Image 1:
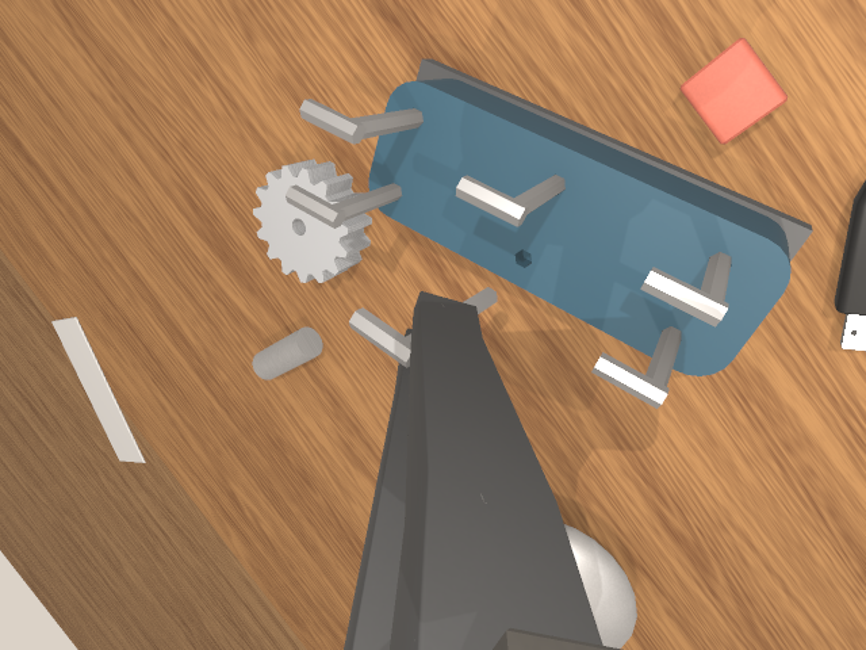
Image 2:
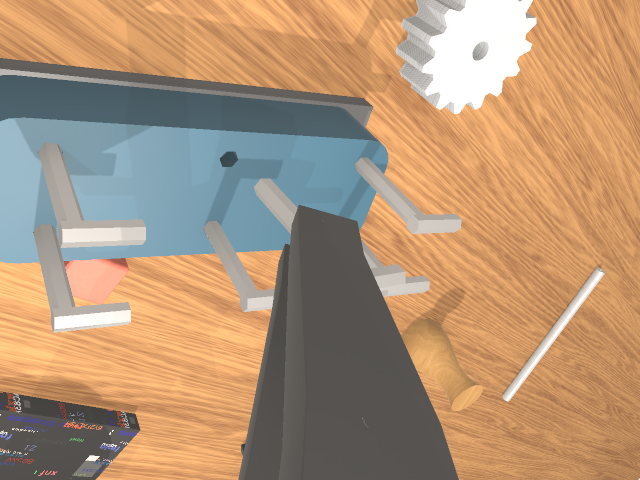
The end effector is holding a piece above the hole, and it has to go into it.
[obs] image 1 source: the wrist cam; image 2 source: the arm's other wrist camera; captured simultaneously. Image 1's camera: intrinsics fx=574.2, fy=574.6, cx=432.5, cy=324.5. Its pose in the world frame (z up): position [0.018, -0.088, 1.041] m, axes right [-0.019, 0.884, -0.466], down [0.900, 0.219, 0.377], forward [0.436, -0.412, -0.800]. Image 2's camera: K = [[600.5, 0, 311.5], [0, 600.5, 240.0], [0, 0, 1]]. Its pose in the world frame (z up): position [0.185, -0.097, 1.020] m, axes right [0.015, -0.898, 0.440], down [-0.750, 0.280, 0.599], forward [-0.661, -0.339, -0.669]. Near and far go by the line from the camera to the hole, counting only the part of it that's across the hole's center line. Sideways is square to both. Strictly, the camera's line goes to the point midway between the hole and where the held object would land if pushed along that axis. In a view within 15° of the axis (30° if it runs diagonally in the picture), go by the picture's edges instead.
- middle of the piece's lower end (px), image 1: [489, 296]
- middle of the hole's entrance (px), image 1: [523, 258]
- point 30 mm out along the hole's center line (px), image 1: [487, 288]
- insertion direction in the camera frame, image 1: [0.47, -0.38, 0.80]
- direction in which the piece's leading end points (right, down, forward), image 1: [0.55, -0.34, 0.76]
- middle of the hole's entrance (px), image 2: [229, 159]
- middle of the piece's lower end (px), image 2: [262, 185]
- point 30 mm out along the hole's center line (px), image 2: [266, 214]
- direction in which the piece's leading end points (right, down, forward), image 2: [-0.52, -0.58, 0.62]
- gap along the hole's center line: 23.6 mm
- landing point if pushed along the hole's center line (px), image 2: [232, 144]
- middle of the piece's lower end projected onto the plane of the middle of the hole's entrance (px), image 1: [517, 272]
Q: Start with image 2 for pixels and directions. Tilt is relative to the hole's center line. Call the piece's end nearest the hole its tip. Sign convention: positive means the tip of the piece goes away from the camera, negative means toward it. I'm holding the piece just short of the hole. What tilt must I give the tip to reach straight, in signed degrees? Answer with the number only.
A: 3
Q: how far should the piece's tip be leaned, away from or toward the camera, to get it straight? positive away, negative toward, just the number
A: +3°
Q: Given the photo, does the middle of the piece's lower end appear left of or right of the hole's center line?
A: right
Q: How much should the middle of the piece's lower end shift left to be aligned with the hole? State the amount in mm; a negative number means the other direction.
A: 3.6
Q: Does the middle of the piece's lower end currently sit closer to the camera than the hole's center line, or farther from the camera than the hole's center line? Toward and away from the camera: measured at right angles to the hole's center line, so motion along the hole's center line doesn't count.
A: closer
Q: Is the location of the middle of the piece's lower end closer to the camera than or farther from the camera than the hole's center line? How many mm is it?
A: 3.8 mm closer
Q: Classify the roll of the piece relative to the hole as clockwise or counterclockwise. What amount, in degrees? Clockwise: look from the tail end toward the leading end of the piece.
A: 0°
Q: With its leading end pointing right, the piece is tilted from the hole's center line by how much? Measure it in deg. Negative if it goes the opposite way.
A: -5
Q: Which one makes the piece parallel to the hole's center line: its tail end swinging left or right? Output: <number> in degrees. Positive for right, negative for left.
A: -5
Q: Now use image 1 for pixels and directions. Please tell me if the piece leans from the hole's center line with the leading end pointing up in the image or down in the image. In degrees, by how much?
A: 1° down
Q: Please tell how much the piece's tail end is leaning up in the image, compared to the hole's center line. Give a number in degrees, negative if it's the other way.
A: 1
